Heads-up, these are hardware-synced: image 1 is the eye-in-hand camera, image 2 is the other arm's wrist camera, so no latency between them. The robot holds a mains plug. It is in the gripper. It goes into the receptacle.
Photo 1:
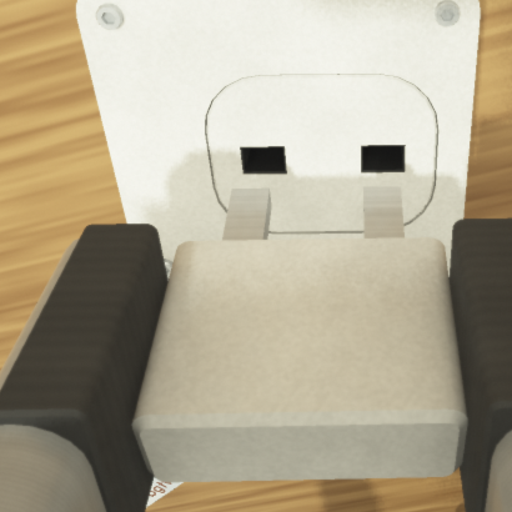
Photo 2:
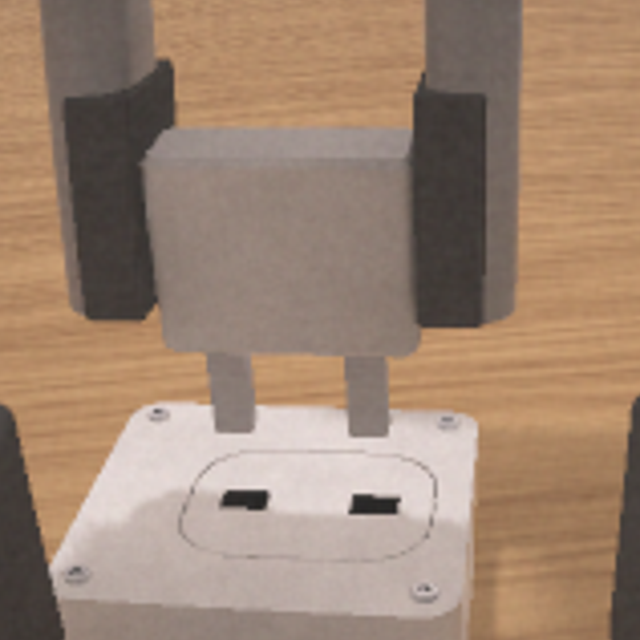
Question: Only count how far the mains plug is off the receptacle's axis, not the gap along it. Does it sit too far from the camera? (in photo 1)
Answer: No.
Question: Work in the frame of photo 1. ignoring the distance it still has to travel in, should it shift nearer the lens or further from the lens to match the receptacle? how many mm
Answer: further from the lens, 0.9 mm
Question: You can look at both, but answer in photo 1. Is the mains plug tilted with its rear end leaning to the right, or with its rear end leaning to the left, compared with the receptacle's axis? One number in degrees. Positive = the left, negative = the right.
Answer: -1
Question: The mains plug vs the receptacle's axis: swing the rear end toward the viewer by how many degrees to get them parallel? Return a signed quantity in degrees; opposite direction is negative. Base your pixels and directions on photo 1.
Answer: 5
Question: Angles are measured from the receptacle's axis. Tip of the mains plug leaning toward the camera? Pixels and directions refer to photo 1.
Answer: Yes
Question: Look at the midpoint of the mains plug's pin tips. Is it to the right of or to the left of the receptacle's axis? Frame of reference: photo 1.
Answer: left
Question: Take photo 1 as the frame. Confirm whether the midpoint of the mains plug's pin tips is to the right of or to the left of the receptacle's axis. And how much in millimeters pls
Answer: 0.7 mm left
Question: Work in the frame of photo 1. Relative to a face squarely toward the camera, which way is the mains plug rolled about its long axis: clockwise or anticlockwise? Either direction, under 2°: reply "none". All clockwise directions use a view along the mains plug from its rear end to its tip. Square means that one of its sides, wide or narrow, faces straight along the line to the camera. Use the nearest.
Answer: anticlockwise
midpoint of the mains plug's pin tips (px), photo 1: (317, 195)
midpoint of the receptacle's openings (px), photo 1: (323, 159)
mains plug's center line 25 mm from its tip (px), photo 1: (311, 302)
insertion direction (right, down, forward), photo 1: [-0.02, -0.60, 0.80]
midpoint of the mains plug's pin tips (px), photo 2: (302, 430)
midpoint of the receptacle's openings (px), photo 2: (309, 502)
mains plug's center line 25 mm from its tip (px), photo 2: (291, 295)
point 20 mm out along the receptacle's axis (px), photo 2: (303, 396)
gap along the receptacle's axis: 13.3 mm
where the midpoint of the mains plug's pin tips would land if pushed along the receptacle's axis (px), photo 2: (307, 499)
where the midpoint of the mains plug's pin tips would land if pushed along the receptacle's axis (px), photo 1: (320, 155)
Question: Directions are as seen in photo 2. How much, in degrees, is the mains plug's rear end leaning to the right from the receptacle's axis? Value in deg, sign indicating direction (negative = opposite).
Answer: -1
